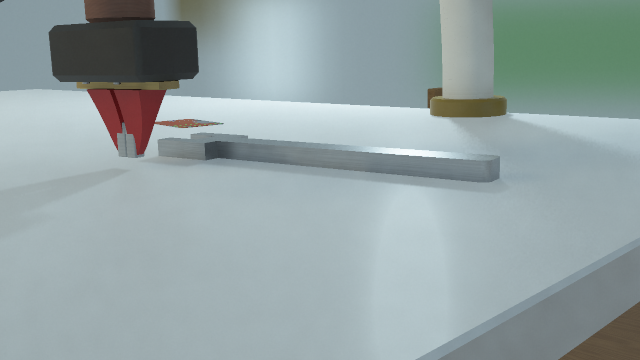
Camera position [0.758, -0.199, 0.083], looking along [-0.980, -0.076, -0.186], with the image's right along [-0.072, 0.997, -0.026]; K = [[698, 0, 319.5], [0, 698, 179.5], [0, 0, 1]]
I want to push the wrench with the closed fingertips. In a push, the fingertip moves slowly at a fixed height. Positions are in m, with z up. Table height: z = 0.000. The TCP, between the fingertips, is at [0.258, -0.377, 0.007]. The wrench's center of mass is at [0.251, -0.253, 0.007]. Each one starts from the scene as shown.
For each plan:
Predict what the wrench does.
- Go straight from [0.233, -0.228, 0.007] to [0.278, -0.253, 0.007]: It slides, and turns clockwise by about 10° (seen from above).
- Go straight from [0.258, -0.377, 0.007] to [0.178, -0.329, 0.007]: It slides, and turns clockwise by about 20° (seen from above).
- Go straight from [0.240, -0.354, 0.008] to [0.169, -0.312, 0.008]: It slides, and turns clockwise by about 25° (seen from above).
